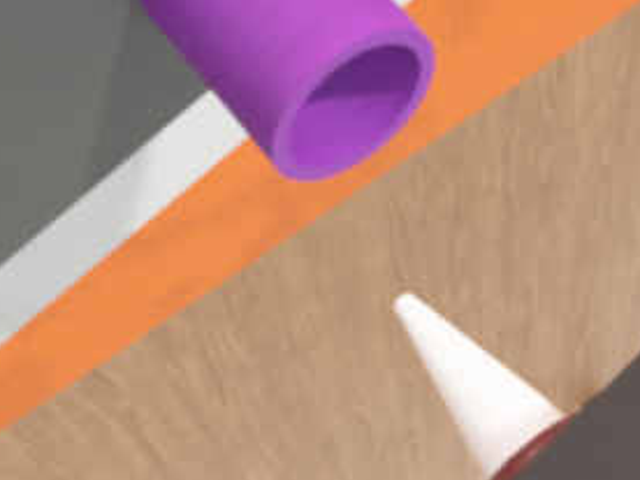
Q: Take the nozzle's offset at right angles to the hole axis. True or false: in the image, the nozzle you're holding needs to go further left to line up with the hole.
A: False
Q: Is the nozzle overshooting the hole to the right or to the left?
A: left
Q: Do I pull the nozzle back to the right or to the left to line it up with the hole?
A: right
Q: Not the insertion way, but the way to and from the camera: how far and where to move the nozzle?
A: 6.1 mm farther from the camera
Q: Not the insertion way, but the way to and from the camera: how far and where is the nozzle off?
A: 6.1 mm too close to the camera
